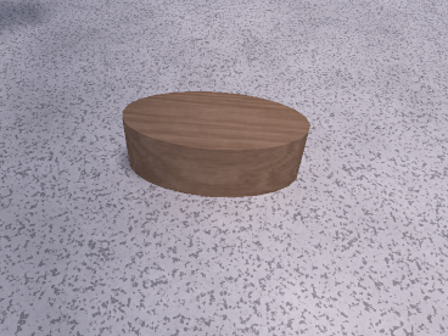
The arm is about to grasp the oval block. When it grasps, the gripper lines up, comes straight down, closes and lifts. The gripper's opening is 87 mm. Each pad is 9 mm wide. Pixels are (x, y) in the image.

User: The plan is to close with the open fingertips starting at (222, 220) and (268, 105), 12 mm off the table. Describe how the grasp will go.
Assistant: It's held firmly, and lifts cleanly.
